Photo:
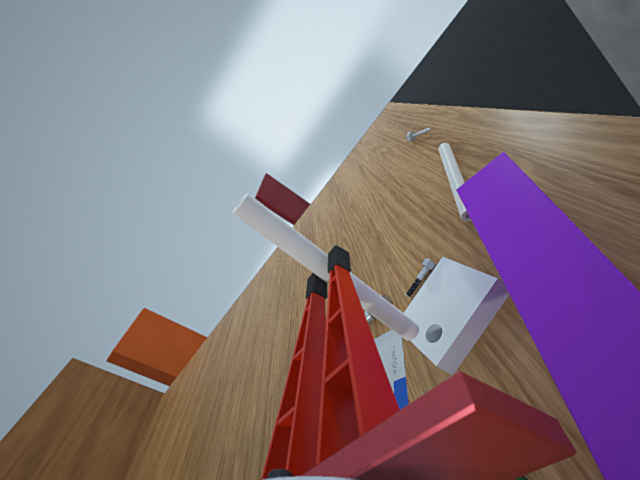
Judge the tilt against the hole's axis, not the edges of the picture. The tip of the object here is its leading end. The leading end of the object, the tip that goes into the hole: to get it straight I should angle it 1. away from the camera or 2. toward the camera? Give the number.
2
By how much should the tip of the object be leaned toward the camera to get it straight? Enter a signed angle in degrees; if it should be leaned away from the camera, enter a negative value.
3°
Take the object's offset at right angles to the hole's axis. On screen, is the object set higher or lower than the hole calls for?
lower
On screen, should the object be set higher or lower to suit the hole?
higher
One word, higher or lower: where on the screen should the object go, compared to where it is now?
higher
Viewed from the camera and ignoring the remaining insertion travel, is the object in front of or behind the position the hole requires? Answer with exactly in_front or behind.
in_front
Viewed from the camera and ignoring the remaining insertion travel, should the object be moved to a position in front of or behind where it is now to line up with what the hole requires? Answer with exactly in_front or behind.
behind
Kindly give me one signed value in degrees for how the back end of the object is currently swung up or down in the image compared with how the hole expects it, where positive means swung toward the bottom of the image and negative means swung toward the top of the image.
-4°
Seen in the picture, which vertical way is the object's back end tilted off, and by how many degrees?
Up, 4°
